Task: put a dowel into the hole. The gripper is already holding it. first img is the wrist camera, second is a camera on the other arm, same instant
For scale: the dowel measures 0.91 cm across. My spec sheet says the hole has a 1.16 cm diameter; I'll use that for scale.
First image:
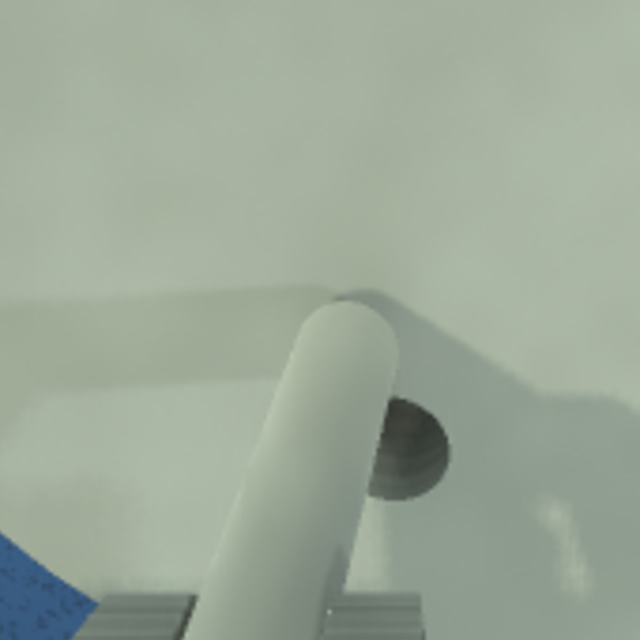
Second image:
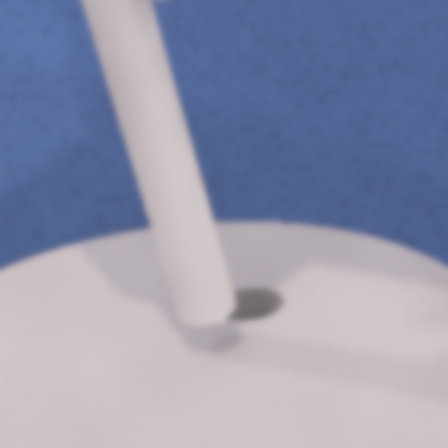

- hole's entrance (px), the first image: (390, 449)
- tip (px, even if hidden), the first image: (348, 348)
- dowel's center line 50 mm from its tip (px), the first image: (278, 578)
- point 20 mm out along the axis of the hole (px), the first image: (366, 565)
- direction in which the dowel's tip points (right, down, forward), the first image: [-0.02, -0.49, 0.87]
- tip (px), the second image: (208, 312)
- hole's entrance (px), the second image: (249, 303)
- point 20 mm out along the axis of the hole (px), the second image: (236, 193)
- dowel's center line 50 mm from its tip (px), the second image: (125, 30)
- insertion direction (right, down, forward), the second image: [0.16, 0.88, 0.45]
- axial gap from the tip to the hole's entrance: 0.0060 m
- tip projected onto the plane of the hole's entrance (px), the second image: (212, 345)
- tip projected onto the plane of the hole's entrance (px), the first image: (356, 317)

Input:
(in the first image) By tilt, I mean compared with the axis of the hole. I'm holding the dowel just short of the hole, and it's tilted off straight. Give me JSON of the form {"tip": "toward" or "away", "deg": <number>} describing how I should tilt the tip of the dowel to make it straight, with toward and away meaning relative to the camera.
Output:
{"tip": "toward", "deg": 10}

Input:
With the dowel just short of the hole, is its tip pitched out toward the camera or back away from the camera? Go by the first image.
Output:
Back away from the camera

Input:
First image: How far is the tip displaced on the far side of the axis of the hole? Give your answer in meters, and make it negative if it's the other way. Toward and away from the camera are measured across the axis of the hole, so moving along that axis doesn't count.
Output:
-0.0130

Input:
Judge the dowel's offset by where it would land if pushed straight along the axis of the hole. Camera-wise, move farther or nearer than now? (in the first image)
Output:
Farther

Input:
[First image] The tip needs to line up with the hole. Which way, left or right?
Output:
right

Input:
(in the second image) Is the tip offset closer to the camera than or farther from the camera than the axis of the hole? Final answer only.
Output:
closer

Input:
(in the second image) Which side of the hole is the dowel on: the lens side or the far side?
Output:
the lens side
